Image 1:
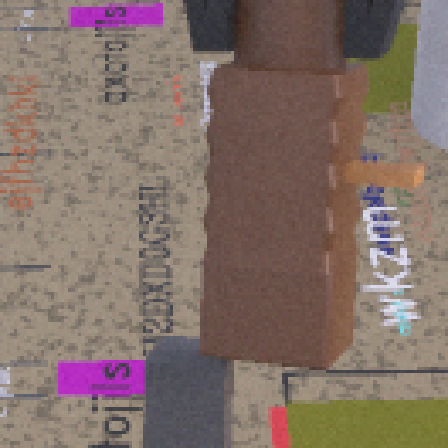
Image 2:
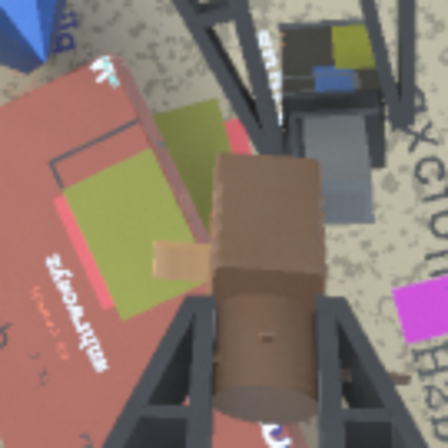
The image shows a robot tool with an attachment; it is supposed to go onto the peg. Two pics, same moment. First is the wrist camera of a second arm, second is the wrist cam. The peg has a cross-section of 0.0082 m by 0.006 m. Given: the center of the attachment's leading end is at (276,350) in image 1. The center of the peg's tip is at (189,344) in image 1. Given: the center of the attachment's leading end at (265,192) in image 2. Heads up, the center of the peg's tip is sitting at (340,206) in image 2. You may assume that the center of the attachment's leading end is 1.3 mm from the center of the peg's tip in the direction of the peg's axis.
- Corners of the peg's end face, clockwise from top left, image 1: (164,335), (222,339), (215,353), (156,348)
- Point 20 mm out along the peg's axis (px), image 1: (192,151)
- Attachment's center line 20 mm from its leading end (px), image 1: (286,147)
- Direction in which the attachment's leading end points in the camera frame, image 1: [0.00, 0.96, 0.28]
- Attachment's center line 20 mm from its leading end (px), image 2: (265,276)
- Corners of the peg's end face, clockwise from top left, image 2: (315,194), (364,191), (365,219), (317,221)
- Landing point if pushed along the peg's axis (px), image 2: (265,188)
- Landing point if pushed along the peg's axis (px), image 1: (276,362)
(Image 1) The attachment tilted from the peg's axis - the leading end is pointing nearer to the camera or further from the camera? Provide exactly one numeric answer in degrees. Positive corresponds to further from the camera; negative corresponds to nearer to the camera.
-5.9
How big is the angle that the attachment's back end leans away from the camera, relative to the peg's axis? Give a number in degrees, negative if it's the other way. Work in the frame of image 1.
5.9
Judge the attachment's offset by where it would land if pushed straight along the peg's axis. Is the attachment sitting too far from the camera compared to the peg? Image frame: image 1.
No
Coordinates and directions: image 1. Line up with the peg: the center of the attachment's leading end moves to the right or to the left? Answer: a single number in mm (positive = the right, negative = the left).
-8.6
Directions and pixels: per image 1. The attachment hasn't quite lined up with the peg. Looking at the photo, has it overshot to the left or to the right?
It has overshot to the right.
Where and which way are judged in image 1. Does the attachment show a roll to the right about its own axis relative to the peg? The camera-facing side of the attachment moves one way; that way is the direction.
No
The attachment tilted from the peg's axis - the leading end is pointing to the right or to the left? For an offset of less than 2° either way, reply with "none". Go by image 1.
none
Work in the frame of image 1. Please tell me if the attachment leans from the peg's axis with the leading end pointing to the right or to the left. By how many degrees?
Left, 0.7°
